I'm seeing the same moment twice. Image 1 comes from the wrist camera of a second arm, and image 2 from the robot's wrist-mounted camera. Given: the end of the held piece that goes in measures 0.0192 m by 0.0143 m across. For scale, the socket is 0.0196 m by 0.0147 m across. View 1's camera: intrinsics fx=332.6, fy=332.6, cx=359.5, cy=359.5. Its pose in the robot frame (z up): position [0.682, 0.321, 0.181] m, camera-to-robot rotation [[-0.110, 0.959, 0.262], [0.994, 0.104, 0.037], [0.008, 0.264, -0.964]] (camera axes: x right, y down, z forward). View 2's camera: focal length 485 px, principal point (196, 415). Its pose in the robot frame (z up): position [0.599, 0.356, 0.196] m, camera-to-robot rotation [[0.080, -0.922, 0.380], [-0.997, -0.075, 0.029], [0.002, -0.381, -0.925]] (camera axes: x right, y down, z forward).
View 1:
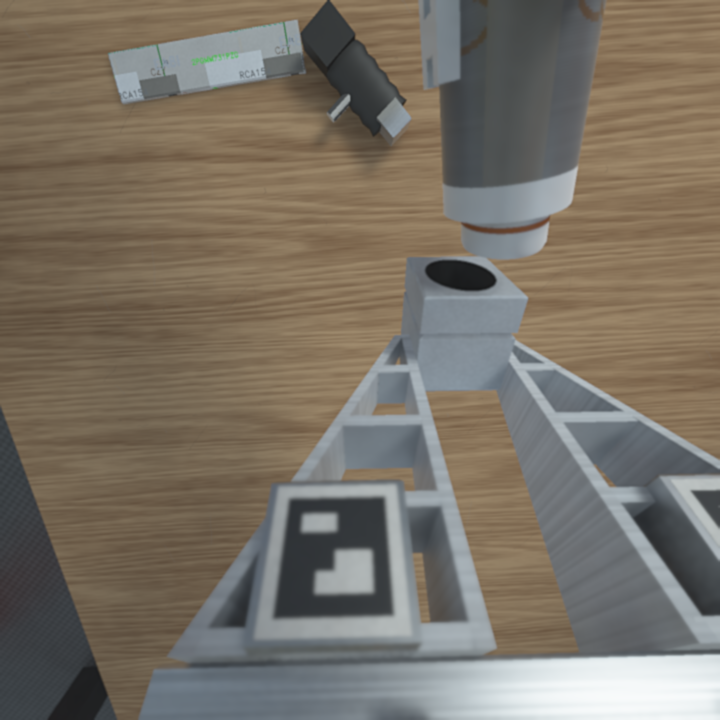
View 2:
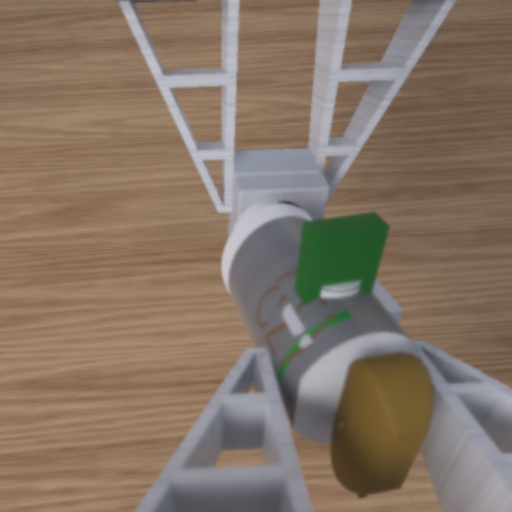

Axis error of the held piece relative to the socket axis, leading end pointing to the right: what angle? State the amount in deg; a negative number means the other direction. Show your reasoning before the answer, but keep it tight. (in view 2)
Leading end at (260, 243)
50 mm back along its center line: (362, 405)
If it were straight, that would be at (301, 415)
The difference has a component of 61.5 px to the right
At about 7.01 px/mm, that's 61.5 / 7.01 = 8.8 mm
Its back end leans asin(8.8 / 50) = 10° that way, so its leading end points to the left
Answer: -10
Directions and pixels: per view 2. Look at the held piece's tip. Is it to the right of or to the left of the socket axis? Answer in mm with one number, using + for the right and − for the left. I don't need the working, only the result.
-3.9
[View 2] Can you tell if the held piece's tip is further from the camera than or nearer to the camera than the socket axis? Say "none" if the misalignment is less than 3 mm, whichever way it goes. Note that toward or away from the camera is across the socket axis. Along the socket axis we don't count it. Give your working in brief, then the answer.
View 2: leading end at (260, 243), socket at (278, 242)
View 1: leading end at (500, 242), socket at (459, 273)
Let g be the gap along the axis, d the offset away from view 2's camera, and s the offset to the right in view 2
s ≈ -3.9 mm
In view 2 it looks -1.2 mm out along the axis: 0.51 g + 0.86 d + 0.03 s = -1.2
In view 1 it looks 6.5 mm out along the axis: 0.94 g + 0.26 d - 0.2 s = 6.5
Solving: g = 7.7 mm, d = -5.8 mm
Answer: Nearer
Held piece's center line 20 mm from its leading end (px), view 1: (508, 115)
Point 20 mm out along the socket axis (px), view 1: (477, 167)
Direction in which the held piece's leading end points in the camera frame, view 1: [0.18, 0.80, 0.57]
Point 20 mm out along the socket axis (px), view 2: (292, 292)
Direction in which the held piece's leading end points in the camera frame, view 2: [-0.21, -0.72, 0.66]
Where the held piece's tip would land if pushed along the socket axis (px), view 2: (256, 225)
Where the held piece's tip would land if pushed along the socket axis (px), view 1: (491, 280)
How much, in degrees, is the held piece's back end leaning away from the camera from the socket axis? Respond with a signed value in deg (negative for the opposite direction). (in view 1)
-5
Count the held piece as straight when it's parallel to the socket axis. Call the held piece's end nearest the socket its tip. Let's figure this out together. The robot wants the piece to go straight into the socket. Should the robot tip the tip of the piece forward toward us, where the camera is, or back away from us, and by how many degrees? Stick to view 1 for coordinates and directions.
Forward toward us, 5 degrees.
